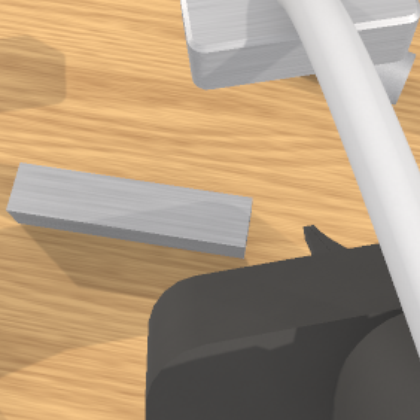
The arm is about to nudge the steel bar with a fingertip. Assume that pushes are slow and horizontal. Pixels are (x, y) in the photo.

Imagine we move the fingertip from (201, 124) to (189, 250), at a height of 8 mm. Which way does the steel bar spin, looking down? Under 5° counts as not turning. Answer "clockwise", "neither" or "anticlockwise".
clockwise
